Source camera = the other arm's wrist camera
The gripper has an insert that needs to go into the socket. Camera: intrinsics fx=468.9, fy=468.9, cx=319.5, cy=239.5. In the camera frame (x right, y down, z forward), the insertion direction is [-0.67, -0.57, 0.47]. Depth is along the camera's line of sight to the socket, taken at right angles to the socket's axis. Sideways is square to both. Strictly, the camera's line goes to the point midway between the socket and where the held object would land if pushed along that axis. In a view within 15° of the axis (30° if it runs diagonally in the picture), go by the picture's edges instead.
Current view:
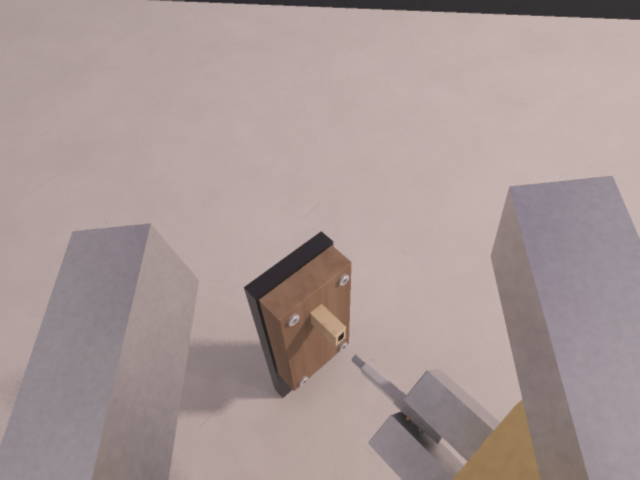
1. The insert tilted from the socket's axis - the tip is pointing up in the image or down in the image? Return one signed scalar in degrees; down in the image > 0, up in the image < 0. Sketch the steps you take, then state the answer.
Tip at [353, 358]
30 mm back along its center line: [421, 419]
If it were straight, that would be at [418, 422]
The difference has a component of 4.6 px up in the image
At about 3.11 px/mm, that's 4.6 / 3.11 = 1.5 mm
Its rear end leans asin(1.5 / 30) = 3° that way, so its tip points down in the image
Final answer: +3
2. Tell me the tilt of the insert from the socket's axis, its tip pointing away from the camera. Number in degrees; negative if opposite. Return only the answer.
-1
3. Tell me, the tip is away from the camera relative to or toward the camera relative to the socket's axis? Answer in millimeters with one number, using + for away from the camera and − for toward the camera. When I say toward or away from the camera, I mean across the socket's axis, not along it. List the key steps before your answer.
Tip at [353, 358], socket at [340, 337]
Gap along the axis ≈ 11.1 mm
Pushed straight in, it lands at [332, 337]
Its miss has a component of 6.1 px toward the camera
Scale that way ≈ 0.89 px/mm
Offset = 6.1 / 0.89 = 6.9 mm
Final answer: -6.9
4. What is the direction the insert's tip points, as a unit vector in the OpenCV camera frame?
[-0.70, -0.54, 0.46]
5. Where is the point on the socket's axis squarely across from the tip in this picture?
[361, 357]
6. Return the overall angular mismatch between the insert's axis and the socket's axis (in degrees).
3°
